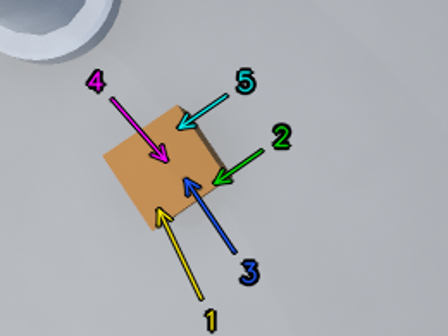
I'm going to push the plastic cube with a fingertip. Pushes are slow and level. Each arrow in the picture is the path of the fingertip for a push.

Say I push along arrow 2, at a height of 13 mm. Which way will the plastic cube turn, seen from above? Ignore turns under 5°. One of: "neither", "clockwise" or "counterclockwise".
clockwise
